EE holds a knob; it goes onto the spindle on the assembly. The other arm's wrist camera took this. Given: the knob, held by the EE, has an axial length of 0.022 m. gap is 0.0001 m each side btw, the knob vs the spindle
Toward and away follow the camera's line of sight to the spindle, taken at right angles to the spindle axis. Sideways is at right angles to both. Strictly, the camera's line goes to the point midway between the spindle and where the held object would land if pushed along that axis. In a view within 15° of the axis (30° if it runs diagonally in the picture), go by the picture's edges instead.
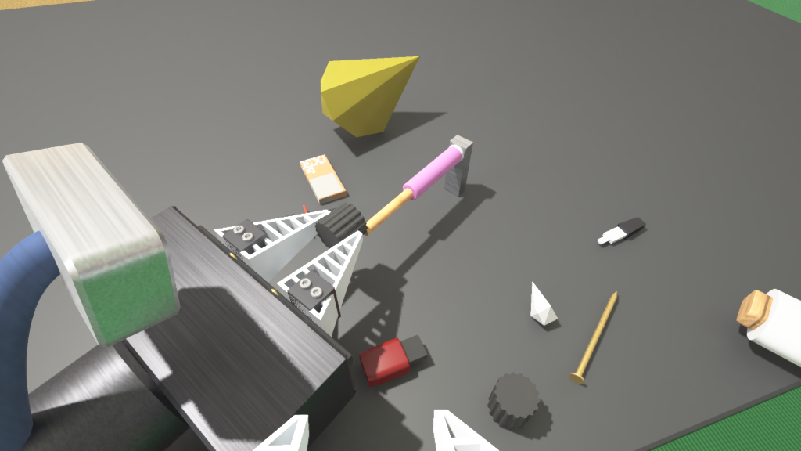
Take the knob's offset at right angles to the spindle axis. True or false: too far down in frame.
False

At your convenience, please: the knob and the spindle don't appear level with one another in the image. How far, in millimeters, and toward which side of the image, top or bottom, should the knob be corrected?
Toward the bottom, 10.2 mm

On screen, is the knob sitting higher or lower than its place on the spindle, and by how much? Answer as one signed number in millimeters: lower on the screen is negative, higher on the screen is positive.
+10.2 mm
